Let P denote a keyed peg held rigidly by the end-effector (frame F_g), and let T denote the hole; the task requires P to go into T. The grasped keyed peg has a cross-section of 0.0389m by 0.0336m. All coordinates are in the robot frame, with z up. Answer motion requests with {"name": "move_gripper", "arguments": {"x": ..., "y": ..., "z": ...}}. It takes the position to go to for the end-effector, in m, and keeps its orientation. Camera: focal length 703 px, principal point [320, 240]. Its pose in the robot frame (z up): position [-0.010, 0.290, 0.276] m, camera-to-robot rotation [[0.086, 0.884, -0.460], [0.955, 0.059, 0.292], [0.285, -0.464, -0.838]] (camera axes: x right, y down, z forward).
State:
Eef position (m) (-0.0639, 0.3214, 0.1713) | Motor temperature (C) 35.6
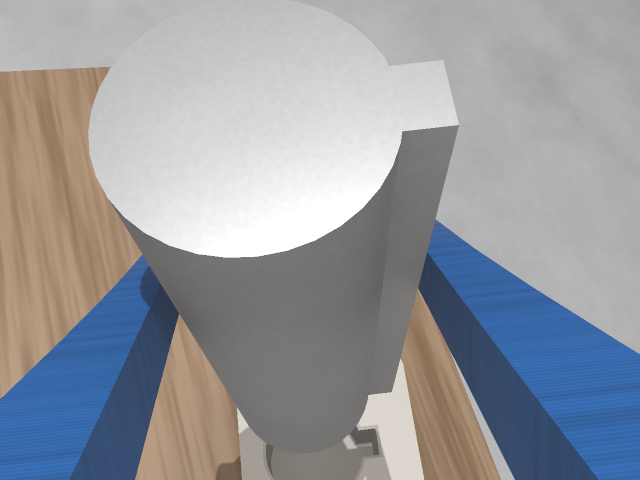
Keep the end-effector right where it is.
{"name": "move_gripper", "arguments": {"x": -0.0639, "y": 0.3214, "z": 0.1713}}
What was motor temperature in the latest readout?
35.6 C
